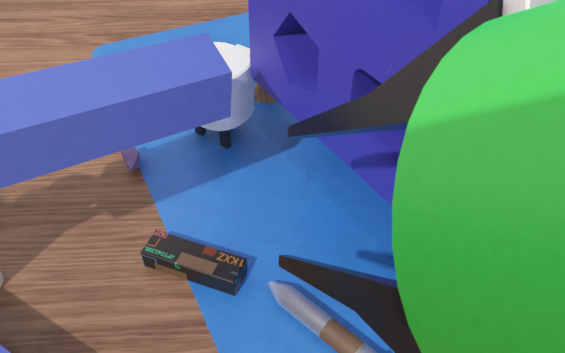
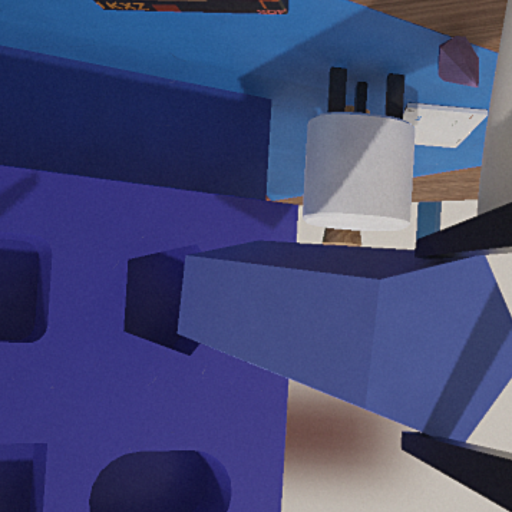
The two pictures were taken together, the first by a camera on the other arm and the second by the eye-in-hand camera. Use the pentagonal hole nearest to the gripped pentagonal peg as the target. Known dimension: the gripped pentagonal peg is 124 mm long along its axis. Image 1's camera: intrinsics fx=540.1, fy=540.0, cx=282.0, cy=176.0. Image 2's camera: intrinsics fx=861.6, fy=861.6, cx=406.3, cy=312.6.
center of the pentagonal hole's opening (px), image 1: (296, 55)
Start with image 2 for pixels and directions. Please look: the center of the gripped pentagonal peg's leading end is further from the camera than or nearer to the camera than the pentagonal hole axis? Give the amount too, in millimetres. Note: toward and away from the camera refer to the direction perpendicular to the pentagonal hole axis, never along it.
6.0 mm further
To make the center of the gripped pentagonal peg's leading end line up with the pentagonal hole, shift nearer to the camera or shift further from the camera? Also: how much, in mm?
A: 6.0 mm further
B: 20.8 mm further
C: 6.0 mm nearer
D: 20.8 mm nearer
C
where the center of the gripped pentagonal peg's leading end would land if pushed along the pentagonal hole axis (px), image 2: (191, 300)
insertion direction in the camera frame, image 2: [-0.52, -0.01, 0.86]
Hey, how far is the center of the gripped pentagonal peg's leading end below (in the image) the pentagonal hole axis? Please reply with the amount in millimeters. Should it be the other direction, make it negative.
0.7
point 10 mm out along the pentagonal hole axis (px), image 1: (280, 61)
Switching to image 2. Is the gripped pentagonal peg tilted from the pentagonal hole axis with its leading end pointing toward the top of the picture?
yes
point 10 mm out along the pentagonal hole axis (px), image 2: (183, 298)
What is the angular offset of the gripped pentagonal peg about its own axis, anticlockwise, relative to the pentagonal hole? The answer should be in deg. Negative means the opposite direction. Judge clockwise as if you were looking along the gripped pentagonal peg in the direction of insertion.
-1
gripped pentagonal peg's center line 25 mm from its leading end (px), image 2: (262, 306)
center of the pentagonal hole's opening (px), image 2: (175, 298)
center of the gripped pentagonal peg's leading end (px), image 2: (233, 299)
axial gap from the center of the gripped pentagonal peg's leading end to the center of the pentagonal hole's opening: 43.9 mm
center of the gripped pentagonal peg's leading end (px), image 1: (213, 76)
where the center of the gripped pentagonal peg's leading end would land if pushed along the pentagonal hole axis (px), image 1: (289, 49)
